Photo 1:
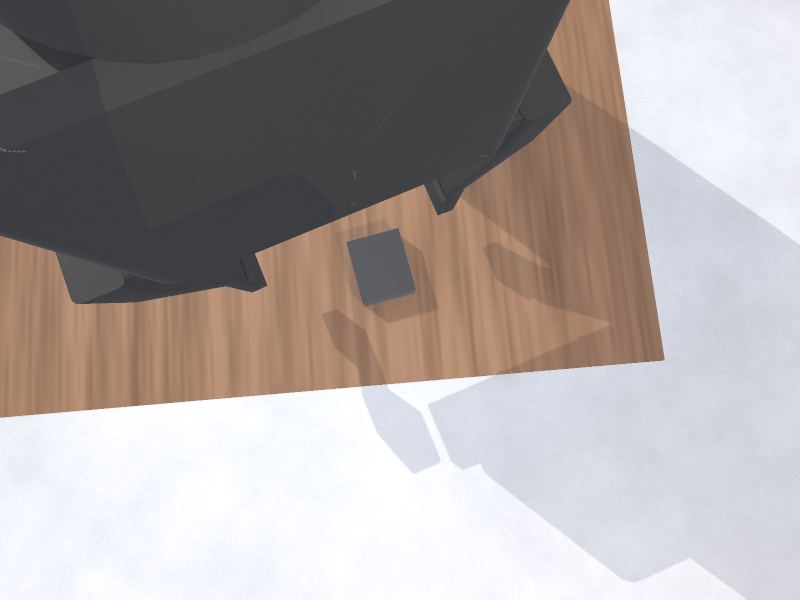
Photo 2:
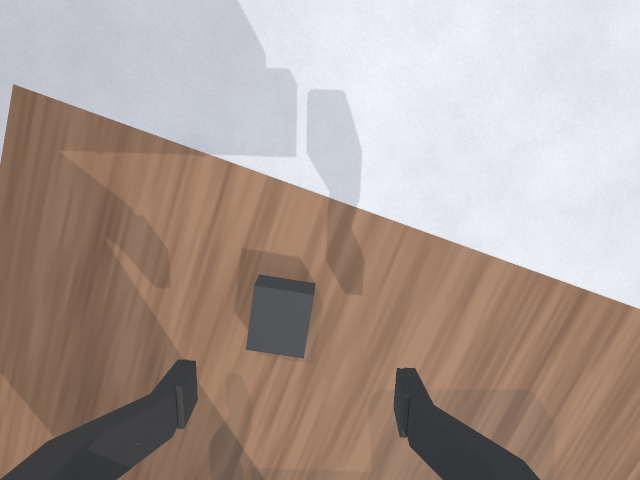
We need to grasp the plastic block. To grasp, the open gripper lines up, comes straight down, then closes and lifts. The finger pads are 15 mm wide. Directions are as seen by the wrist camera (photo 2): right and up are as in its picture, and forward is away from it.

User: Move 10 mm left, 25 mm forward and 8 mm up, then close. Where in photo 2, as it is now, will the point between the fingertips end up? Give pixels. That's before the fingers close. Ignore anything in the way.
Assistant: (273, 342)

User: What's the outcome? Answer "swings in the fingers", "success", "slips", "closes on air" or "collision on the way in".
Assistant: success

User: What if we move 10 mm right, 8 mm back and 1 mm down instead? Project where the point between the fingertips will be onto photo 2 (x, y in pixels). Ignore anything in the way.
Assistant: (324, 395)

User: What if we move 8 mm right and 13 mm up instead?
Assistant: (318, 343)
